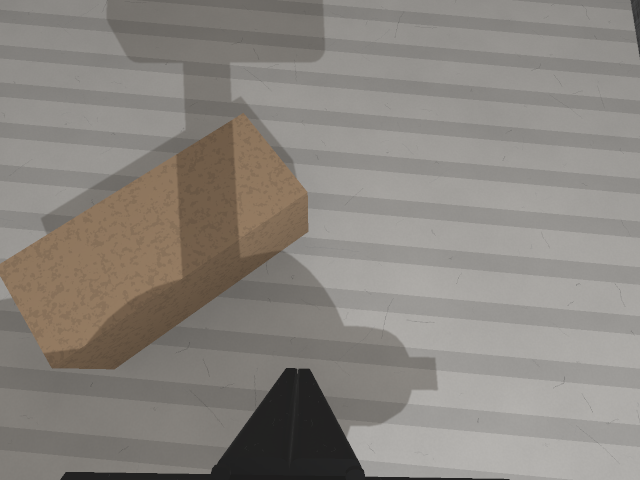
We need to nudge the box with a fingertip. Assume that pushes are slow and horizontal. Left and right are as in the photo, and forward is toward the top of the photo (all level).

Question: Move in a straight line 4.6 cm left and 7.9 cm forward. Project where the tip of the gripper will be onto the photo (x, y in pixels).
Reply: (198, 189)

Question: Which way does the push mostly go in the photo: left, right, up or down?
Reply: up

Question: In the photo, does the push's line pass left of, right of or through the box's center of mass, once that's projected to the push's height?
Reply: Right of it

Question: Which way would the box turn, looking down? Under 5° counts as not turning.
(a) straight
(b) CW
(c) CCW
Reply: c
